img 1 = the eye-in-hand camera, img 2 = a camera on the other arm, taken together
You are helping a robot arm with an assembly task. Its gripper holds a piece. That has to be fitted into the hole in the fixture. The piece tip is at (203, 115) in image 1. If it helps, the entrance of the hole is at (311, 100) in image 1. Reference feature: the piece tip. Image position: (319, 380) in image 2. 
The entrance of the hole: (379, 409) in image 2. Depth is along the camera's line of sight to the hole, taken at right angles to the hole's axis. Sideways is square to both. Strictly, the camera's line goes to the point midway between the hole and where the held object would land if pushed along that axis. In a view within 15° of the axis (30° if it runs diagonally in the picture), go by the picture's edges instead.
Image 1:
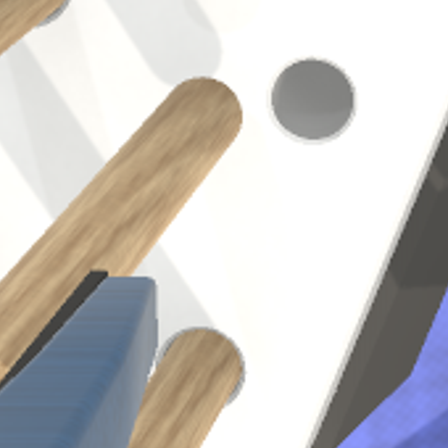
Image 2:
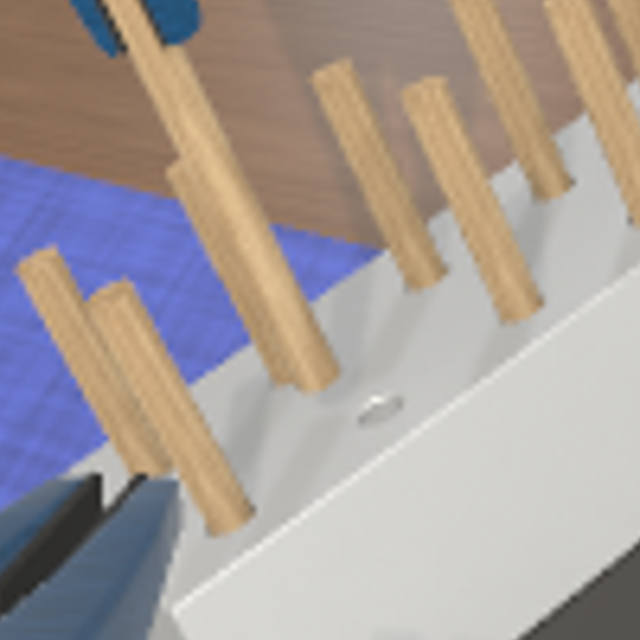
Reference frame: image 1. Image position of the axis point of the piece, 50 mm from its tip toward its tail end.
(37, 316)

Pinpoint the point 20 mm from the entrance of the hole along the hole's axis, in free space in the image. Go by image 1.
(266, 166)

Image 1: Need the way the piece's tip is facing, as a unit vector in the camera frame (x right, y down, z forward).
[0.00, -0.15, 0.99]

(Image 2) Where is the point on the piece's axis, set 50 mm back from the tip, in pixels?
(149, 35)

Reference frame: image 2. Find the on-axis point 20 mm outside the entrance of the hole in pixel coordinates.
(314, 277)

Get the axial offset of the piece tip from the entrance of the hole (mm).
4.9 mm

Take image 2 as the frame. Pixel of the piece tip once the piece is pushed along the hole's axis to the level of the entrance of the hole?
(335, 410)

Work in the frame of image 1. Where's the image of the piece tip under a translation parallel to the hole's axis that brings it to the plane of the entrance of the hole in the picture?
(215, 100)

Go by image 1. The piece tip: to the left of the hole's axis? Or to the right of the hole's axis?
Left

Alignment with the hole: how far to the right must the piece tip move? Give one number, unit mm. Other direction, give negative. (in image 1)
7.5
